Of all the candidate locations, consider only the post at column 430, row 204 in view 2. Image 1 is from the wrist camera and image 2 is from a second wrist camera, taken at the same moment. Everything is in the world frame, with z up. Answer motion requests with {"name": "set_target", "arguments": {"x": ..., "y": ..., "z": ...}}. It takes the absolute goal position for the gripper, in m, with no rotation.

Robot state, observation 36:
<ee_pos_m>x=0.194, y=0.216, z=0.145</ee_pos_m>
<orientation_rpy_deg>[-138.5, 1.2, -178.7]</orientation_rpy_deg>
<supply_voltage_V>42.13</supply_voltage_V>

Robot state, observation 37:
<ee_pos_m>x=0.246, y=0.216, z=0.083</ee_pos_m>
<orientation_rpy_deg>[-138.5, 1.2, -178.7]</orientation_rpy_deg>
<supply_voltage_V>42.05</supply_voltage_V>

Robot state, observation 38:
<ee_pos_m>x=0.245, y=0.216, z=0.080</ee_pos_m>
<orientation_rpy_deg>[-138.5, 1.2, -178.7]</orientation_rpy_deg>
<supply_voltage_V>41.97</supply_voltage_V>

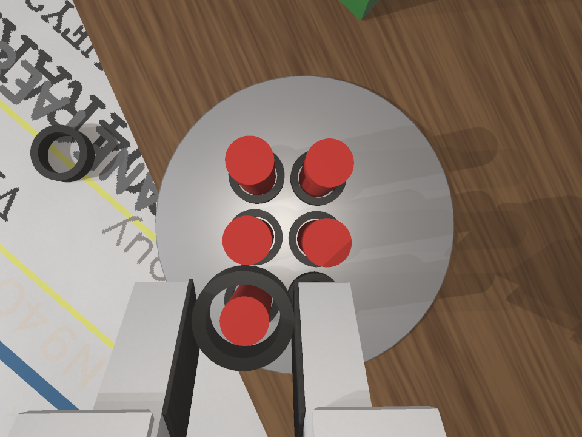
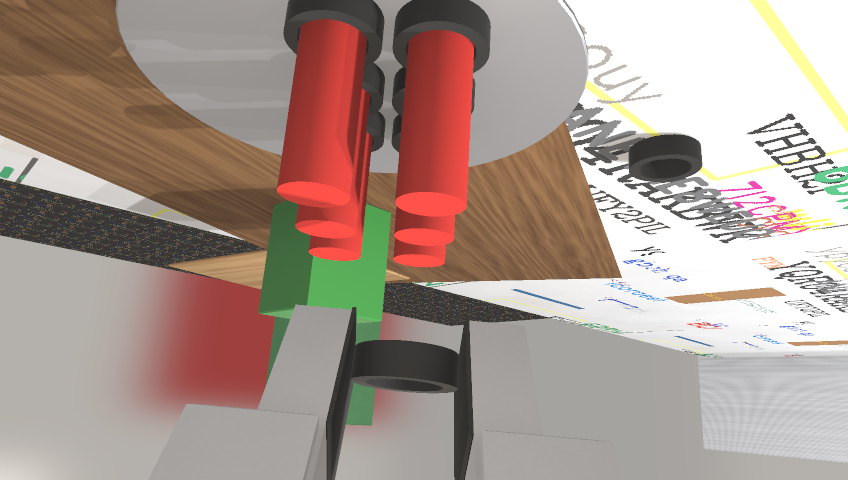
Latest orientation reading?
[-138.5, 1.2, -178.7]

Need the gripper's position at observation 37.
x=0.246, y=0.216, z=0.083

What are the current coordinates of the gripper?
x=0.245, y=0.216, z=0.080

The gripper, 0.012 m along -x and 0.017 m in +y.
{"name": "set_target", "arguments": {"x": 0.233, "y": 0.233, "z": 0.080}}

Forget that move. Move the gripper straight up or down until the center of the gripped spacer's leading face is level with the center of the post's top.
{"name": "set_target", "arguments": {"x": 0.245, "y": 0.216, "z": 0.048}}
